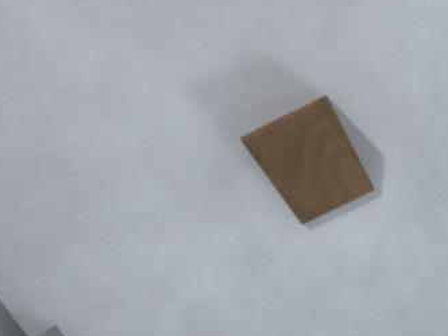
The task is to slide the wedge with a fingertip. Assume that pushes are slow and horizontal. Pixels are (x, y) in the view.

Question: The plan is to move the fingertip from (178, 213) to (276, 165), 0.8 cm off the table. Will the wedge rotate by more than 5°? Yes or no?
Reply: No
